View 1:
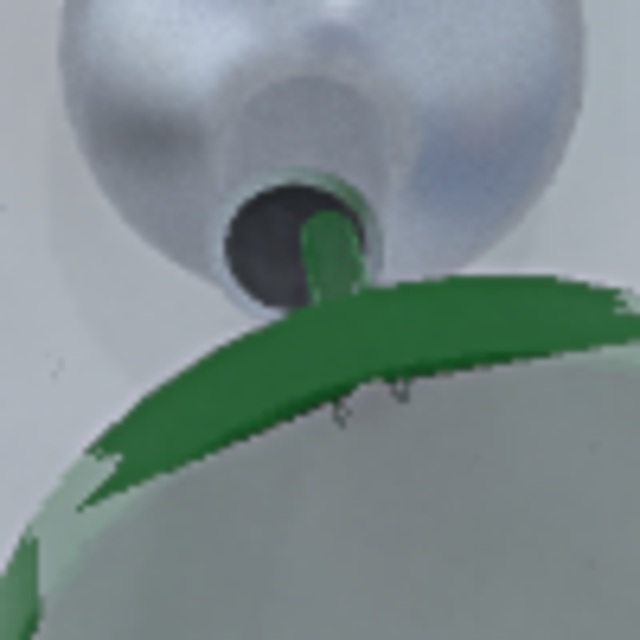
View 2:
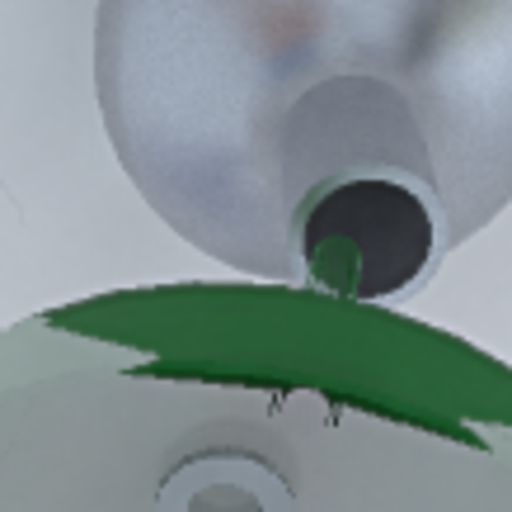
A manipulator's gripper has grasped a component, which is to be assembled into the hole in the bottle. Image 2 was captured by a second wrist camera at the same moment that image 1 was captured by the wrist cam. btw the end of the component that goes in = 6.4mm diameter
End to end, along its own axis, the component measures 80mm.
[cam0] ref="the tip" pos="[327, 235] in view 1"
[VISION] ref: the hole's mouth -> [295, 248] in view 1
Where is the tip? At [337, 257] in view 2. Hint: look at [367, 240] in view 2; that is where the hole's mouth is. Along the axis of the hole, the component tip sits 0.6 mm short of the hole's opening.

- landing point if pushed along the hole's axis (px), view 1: [327, 232]
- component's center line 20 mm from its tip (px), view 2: [317, 350]
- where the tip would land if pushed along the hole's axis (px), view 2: [336, 254]

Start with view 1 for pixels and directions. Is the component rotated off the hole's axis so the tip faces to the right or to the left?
left

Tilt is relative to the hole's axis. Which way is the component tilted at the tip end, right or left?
Left
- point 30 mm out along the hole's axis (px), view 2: [396, 393]

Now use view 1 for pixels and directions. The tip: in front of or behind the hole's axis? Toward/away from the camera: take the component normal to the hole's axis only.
in front
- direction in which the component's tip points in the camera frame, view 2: [0.16, -0.59, 0.79]

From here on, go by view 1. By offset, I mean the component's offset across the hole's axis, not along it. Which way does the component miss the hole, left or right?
right
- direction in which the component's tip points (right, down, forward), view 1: [-0.19, -0.30, 0.94]

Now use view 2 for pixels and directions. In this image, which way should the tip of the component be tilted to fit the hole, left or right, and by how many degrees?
Left, 9 degrees

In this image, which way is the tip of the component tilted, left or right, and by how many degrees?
Right, 9 degrees
